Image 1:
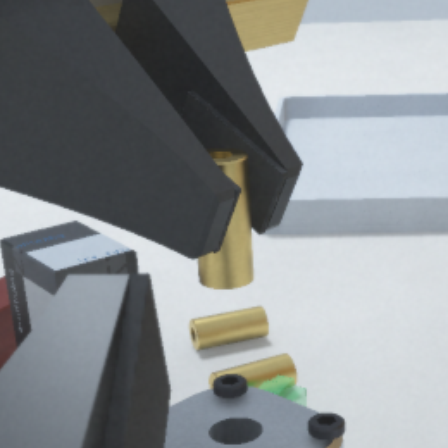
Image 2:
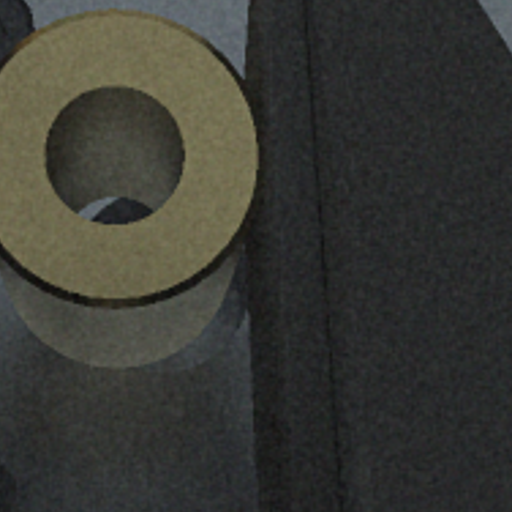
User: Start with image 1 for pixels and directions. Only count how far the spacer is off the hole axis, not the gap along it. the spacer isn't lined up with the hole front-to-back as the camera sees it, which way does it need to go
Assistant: forward, toward the camera
